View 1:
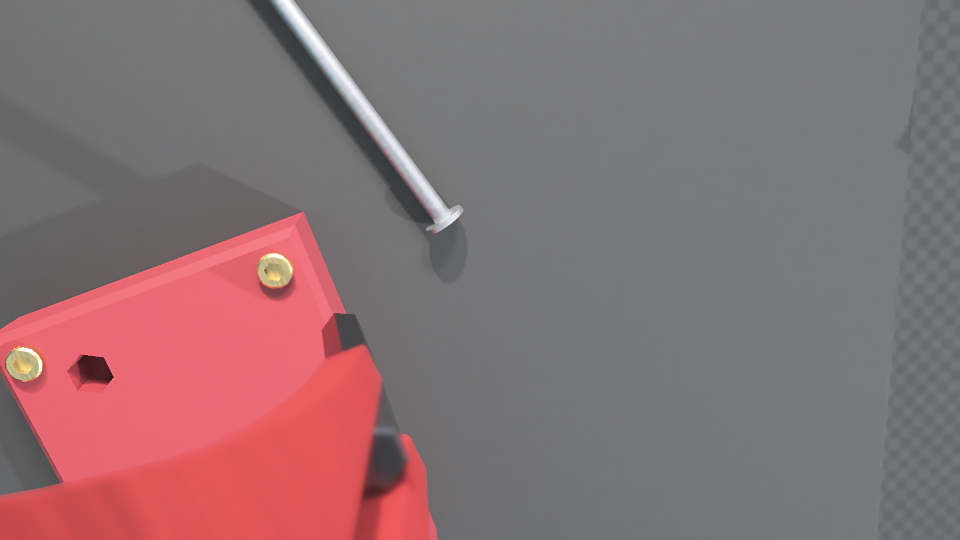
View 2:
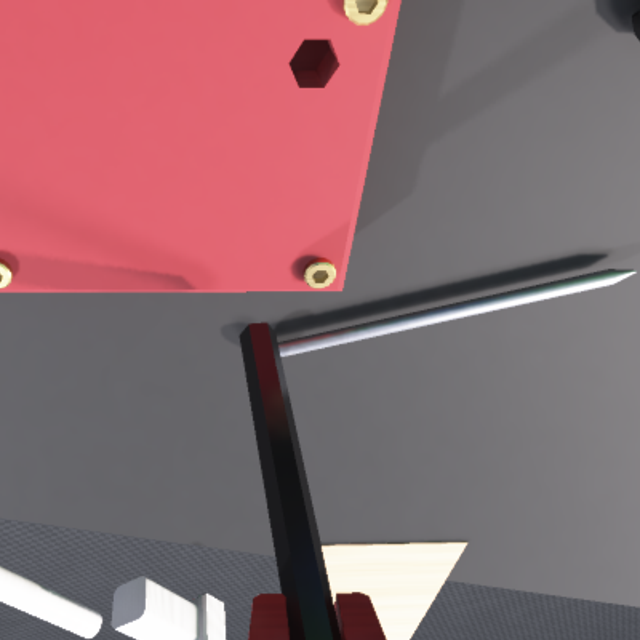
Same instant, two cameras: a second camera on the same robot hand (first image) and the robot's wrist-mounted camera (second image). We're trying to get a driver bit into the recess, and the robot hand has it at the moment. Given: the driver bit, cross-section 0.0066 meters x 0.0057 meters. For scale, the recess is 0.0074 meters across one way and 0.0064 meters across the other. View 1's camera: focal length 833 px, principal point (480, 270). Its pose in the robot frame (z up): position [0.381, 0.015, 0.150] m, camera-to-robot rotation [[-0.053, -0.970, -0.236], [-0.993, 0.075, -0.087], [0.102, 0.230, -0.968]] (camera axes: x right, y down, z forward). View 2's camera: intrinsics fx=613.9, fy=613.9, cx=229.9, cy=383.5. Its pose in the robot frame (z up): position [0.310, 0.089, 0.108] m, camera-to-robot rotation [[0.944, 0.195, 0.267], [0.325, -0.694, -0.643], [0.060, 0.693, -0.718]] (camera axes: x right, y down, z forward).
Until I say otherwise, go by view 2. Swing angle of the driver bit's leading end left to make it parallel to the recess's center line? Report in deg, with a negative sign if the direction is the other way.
-1

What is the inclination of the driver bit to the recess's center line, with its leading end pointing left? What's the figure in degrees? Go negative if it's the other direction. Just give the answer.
+1

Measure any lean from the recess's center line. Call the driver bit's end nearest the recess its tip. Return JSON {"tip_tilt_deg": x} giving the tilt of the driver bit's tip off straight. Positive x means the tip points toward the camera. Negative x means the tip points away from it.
{"tip_tilt_deg": 8}

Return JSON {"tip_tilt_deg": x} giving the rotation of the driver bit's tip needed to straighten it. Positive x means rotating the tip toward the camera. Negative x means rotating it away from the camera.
{"tip_tilt_deg": -8}

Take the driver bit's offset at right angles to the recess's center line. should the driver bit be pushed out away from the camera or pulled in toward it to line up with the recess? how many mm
pulled in toward the camera, 38 mm

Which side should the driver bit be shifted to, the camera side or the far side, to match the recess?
The camera side, 38 mm.
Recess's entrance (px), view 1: (90, 374)
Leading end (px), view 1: (342, 330)
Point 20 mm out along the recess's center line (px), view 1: (40, 423)
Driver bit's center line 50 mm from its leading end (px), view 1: (366, 430)
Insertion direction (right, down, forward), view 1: [-0.10, -0.23, 0.97]
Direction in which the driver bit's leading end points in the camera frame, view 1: [-0.21, -0.13, 0.97]
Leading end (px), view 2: (257, 332)
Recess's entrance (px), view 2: (314, 64)
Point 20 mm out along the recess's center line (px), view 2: (341, 118)
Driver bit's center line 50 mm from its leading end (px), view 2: (310, 614)
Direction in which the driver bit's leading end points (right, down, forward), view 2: [-0.11, -0.78, 0.61]
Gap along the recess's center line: 8 mm
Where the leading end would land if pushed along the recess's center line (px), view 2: (253, 305)
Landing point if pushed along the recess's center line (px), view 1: (345, 316)

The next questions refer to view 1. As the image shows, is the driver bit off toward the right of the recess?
Yes

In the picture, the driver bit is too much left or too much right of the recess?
Too much right
